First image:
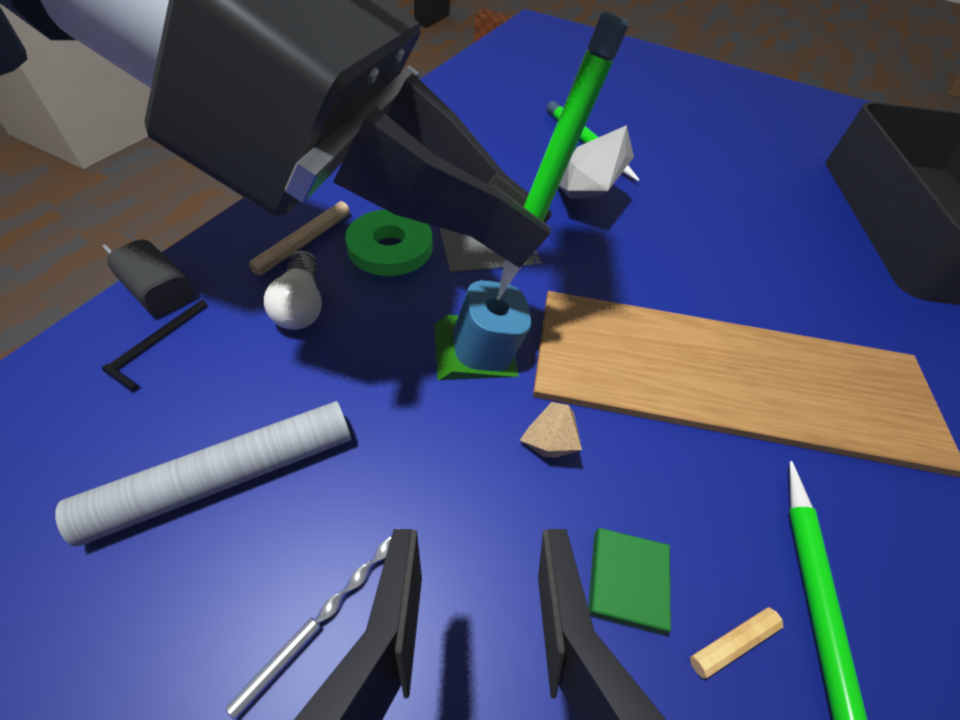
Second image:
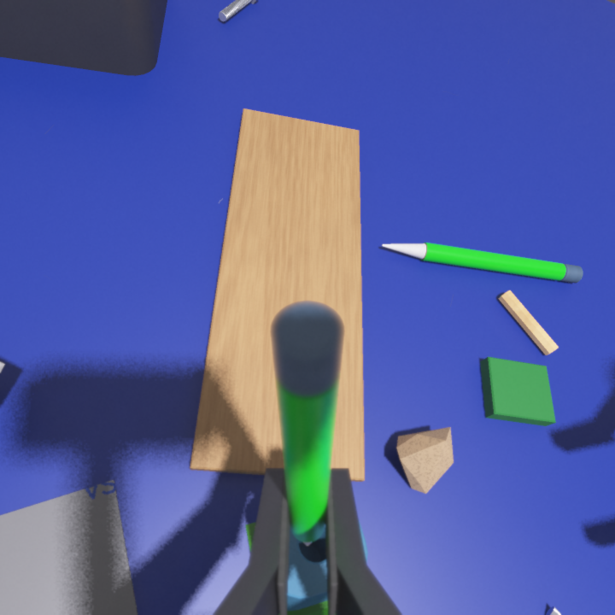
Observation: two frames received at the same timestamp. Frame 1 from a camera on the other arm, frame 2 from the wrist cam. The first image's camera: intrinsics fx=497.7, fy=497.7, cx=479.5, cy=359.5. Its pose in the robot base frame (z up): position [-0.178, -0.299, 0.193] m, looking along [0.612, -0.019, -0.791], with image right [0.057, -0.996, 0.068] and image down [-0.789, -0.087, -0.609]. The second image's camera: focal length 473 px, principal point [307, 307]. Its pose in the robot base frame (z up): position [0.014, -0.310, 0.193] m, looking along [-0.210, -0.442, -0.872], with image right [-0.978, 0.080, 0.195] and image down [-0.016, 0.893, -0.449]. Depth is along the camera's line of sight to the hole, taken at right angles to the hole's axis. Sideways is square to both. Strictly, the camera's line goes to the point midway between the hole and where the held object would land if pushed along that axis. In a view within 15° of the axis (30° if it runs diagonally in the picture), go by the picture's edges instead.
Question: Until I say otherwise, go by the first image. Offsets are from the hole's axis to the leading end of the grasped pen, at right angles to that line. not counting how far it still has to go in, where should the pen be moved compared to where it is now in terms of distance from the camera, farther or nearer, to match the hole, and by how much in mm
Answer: nearer, 2.8 mm
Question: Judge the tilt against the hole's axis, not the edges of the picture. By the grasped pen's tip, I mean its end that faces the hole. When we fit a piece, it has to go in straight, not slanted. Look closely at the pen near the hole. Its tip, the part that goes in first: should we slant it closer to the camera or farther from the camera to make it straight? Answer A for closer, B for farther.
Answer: B
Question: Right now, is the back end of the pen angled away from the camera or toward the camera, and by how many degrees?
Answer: Away from the camera, 8 degrees
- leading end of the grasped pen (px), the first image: [498, 299]
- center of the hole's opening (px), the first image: [498, 305]
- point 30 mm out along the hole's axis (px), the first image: [520, 255]
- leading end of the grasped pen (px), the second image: [307, 544]
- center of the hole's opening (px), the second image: [316, 542]
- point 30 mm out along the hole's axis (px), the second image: [333, 515]
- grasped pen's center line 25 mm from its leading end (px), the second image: [307, 521]
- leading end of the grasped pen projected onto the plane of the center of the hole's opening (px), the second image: [306, 545]
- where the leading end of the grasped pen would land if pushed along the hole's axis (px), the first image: [497, 300]
